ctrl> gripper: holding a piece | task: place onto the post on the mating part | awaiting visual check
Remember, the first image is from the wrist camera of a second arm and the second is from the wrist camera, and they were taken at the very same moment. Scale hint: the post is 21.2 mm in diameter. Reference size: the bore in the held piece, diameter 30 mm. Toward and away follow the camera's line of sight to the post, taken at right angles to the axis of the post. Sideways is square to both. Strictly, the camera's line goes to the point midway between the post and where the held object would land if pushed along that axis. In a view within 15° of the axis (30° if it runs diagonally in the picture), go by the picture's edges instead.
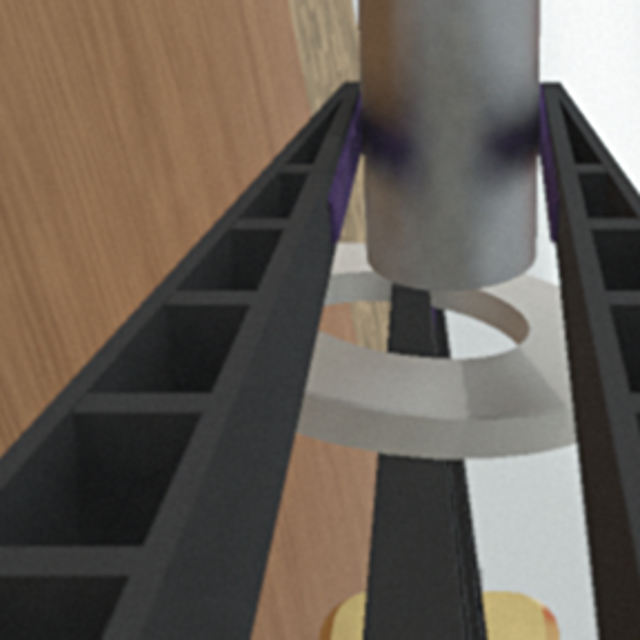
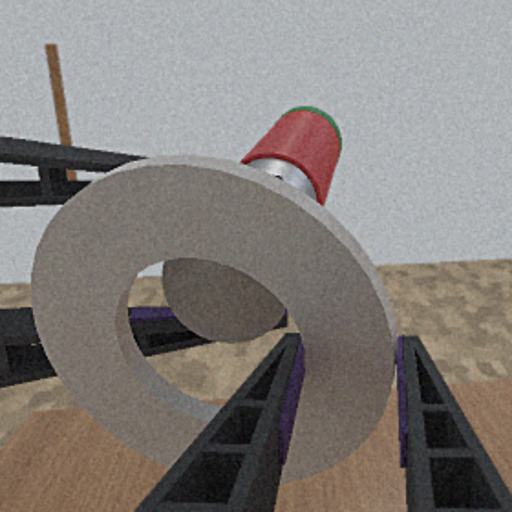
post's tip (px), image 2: (226, 284)
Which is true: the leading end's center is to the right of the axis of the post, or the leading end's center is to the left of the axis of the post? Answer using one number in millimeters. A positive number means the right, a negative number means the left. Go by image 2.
2.5
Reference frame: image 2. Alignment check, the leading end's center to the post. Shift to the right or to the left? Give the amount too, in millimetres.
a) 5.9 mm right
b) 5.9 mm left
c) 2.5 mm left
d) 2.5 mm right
c
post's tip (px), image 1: (451, 251)
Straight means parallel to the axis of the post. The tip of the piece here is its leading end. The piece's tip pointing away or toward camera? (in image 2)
toward
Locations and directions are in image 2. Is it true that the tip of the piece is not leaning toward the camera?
No
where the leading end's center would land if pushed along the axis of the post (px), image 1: (411, 251)
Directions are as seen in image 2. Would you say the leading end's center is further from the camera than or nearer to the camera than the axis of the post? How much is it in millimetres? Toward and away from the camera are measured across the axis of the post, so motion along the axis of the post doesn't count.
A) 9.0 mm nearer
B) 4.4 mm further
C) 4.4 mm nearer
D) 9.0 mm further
B
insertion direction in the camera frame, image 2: [0.01, -0.43, 0.90]
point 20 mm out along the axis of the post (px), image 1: (453, 393)
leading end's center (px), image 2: (218, 332)
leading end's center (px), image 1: (412, 309)
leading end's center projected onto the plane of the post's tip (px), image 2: (228, 313)
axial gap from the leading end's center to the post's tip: 8.0 mm
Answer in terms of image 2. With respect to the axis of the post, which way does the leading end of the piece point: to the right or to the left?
right
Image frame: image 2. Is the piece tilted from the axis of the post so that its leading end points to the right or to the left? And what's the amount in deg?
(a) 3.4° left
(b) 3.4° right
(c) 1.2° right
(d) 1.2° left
b
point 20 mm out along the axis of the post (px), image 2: (198, 333)
